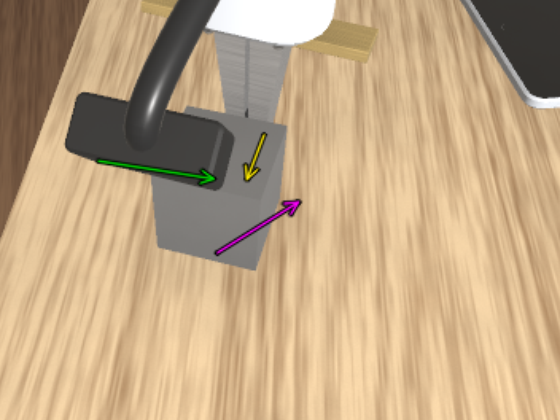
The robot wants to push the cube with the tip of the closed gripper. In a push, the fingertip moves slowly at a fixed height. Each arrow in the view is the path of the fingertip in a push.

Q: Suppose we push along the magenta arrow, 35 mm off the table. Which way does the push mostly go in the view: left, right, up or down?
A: right

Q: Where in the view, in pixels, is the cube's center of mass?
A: (220, 188)

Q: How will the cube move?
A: It slides, and turns counterclockwise by about 40° (seen from above).
